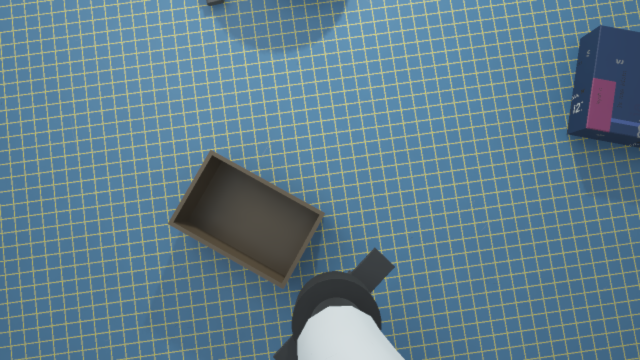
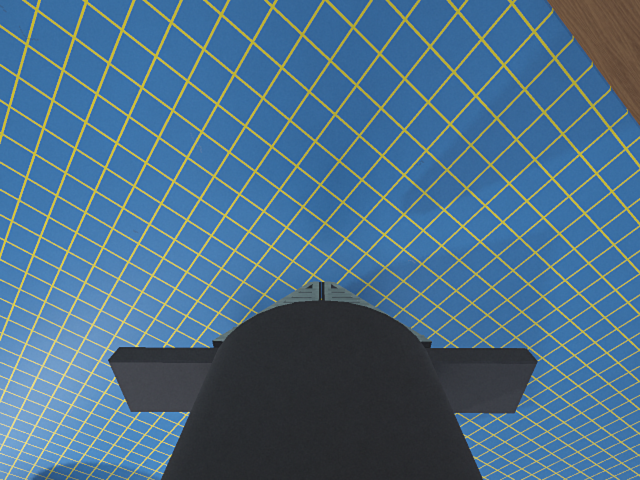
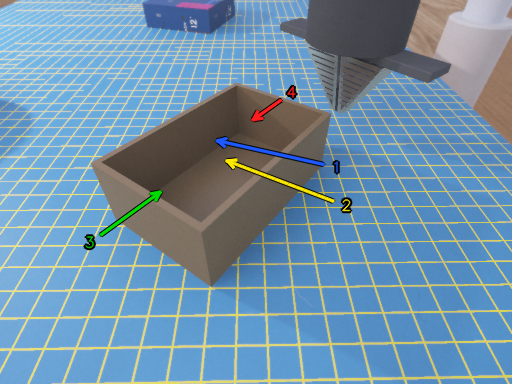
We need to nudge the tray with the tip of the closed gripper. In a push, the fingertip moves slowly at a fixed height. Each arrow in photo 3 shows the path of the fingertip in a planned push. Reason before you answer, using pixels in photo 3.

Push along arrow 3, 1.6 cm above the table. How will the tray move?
Center of mass: [226, 171]
Path: [101, 234] to [159, 192]
Looking along the push, its line passes 2.2 cm left of the center of mass.
Pushing on the left turns it clockwise.
Answer: It slides, and turns clockwise by about 15° (seen from above).
